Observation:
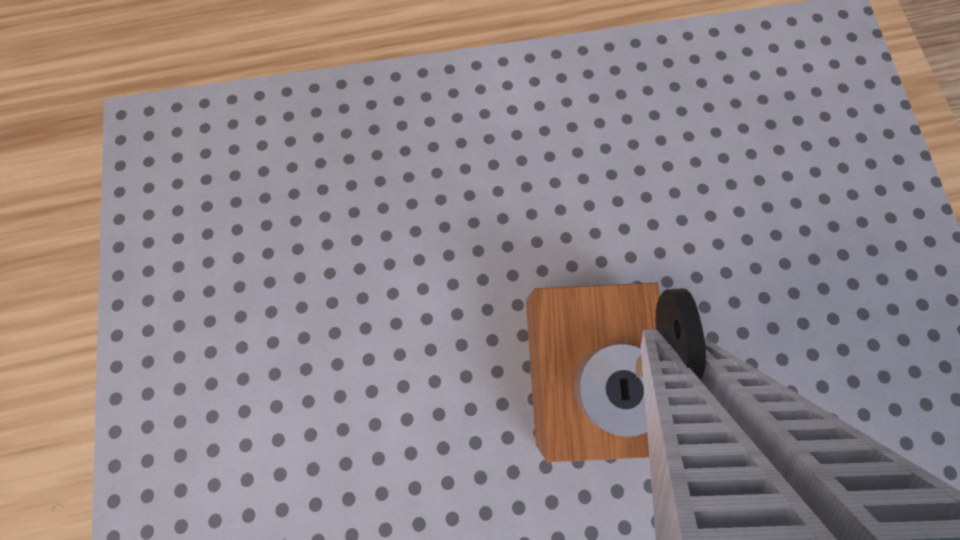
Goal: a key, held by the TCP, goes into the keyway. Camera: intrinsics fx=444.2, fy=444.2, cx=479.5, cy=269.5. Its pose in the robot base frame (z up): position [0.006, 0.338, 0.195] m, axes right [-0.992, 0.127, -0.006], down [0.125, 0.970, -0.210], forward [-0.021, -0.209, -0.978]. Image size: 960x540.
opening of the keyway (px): (624, 389)
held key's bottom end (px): (640, 373)
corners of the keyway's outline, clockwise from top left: (619, 378), (627, 378), (630, 400), (621, 400)
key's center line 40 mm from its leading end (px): (678, 336)
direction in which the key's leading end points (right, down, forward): [0.12, 0.41, 0.90]
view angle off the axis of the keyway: 17.3 degrees
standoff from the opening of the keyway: 17.0 mm
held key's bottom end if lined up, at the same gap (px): (642, 392)
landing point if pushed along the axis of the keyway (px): (622, 372)
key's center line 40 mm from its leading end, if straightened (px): (707, 377)
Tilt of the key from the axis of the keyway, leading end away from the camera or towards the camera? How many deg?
away, 8.2 degrees
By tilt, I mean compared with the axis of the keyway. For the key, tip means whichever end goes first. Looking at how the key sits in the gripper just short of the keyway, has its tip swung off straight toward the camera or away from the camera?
Its tip has swung 8.2° away from the camera.
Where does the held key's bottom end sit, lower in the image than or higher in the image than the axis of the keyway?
higher
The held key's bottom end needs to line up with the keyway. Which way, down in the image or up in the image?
down
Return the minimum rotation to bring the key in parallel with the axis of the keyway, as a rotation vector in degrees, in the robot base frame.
[-13, -5, 0]
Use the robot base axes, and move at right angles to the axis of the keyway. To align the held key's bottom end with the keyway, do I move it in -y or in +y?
+y
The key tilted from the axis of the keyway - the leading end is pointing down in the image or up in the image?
down
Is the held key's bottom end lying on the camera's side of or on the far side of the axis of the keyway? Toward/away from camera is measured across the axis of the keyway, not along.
camera's side
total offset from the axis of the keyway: 5.4 mm
